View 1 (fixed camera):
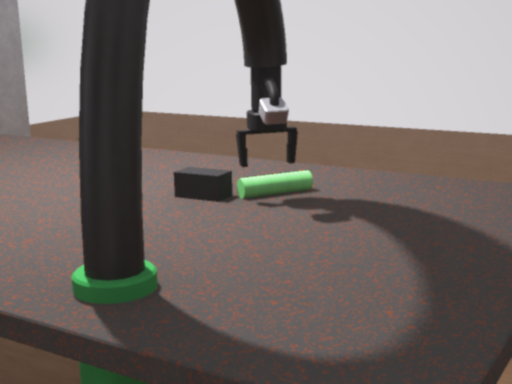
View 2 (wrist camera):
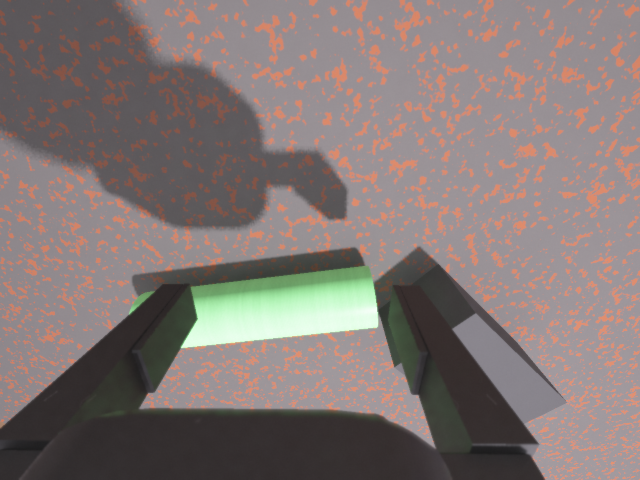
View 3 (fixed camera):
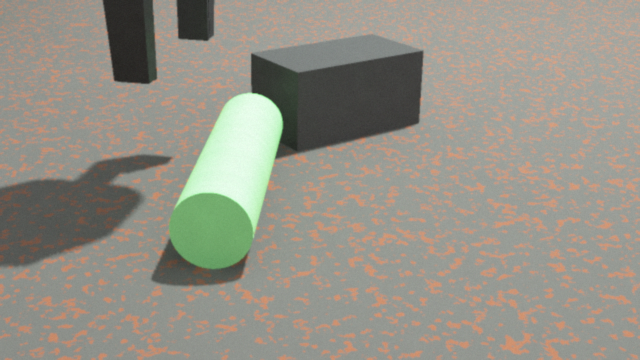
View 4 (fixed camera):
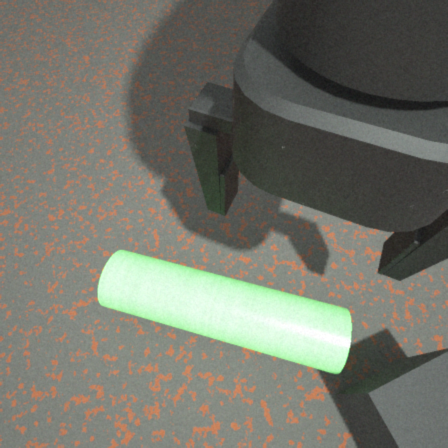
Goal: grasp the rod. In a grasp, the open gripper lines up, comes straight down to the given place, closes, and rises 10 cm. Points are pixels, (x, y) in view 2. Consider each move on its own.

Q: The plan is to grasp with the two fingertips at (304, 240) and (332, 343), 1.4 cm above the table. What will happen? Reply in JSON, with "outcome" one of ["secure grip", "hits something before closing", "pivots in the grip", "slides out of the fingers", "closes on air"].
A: {"outcome": "secure grip"}

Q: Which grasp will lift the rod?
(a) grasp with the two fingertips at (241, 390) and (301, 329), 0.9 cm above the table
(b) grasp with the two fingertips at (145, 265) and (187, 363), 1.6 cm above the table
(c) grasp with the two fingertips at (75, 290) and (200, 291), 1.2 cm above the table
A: (b)

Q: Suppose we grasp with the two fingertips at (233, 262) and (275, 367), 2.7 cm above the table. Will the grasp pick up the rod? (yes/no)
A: no
